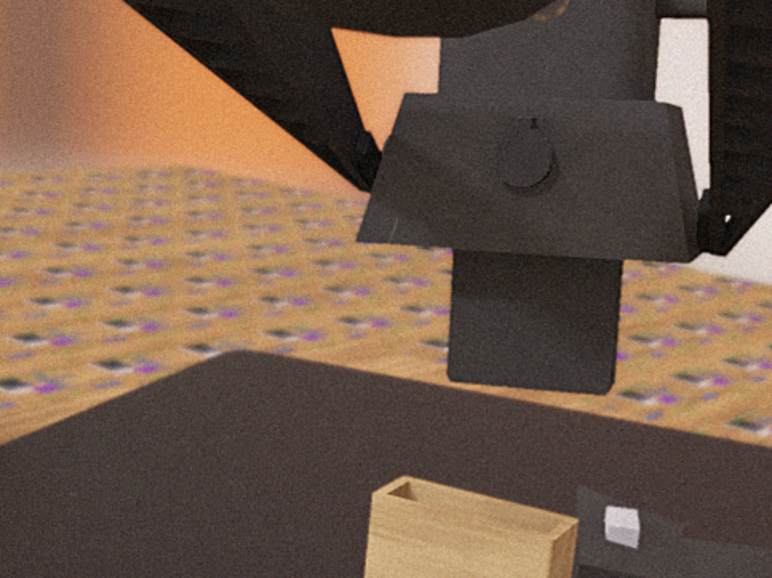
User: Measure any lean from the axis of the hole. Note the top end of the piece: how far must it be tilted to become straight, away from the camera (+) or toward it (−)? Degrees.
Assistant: -5°

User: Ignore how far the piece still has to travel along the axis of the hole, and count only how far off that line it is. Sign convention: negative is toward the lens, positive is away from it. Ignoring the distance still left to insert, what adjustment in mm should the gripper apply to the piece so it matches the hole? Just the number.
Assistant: 2.4

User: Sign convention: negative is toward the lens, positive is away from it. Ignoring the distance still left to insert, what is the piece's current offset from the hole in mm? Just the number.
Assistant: -2.4

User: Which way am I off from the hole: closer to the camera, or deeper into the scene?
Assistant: Closer to the camera.

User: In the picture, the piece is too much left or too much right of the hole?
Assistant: Too much right

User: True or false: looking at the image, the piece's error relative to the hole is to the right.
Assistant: True

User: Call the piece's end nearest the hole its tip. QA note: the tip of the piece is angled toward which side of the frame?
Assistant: Right

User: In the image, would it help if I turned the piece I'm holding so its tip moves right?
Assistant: No
